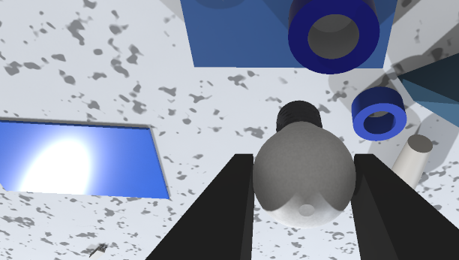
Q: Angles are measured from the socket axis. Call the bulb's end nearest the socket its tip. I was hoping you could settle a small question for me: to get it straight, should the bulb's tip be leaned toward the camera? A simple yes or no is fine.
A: Yes

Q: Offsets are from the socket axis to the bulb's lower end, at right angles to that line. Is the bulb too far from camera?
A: Yes

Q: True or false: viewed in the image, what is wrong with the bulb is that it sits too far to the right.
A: False

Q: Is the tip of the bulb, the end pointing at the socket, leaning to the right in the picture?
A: No

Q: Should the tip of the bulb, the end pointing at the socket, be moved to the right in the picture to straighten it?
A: Yes
